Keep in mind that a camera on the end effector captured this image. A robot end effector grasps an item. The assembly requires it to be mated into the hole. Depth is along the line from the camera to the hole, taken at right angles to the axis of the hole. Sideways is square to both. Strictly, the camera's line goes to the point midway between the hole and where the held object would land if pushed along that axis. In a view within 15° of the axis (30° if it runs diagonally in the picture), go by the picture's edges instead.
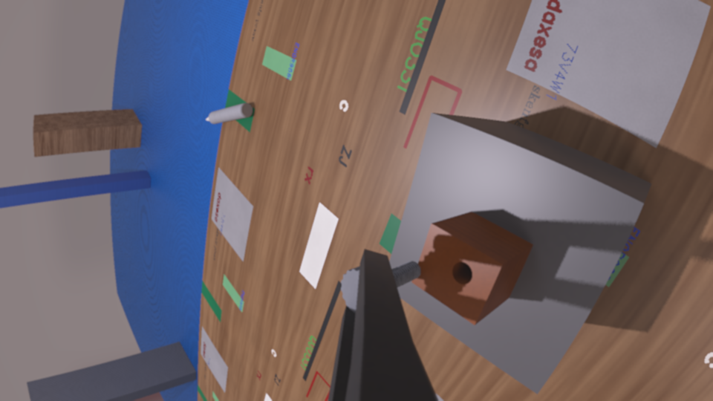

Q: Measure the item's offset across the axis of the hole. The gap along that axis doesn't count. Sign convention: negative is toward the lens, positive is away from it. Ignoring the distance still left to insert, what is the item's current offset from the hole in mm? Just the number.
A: 16.1

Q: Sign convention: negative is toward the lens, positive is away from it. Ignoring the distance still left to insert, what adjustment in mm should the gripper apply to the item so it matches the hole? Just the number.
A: -16.1

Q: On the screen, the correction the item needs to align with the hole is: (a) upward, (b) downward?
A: (b) downward

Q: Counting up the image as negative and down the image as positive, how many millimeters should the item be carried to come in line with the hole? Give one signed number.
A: +7.4 mm

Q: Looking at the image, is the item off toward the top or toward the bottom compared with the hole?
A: It's off toward the top of the image.
